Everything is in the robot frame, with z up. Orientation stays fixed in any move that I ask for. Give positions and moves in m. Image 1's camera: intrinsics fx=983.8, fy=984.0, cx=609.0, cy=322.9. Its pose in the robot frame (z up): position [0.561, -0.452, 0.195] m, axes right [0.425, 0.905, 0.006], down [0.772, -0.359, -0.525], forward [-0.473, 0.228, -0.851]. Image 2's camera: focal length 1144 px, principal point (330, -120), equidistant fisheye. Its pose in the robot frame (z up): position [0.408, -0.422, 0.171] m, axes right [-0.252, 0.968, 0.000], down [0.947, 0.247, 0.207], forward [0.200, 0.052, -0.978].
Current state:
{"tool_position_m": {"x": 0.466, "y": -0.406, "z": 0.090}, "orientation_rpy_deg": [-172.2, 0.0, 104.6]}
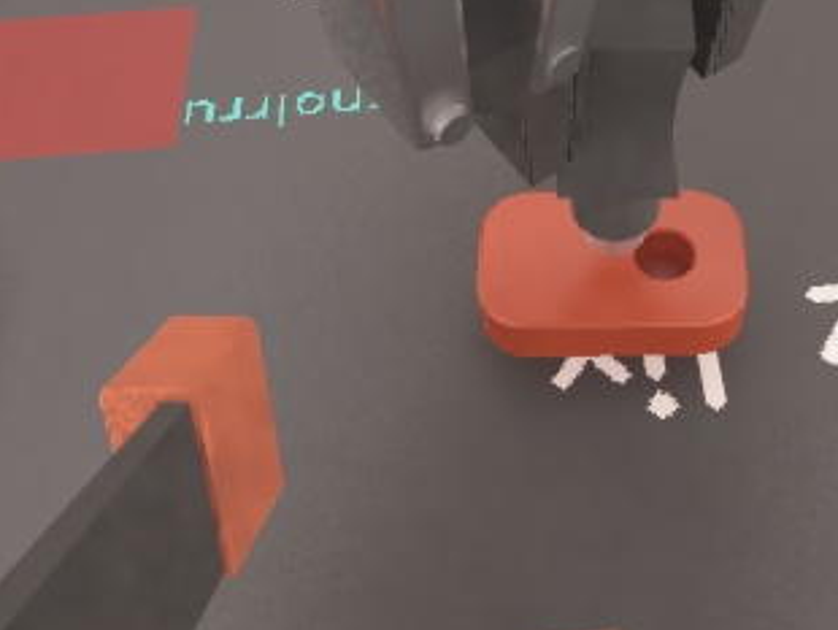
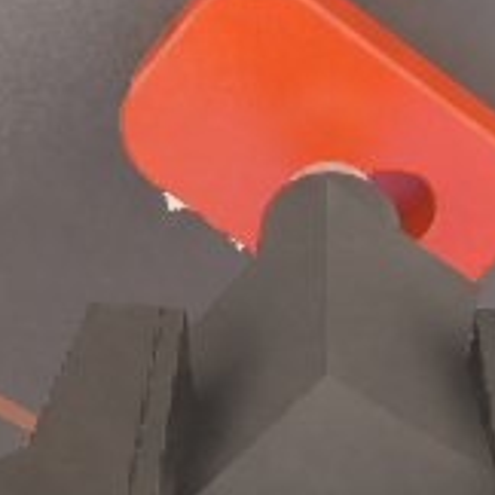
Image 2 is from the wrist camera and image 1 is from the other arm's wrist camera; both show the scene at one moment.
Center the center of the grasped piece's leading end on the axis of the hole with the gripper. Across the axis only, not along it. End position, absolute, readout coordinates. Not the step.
{"x": 0.469, "y": -0.398, "z": 0.090}
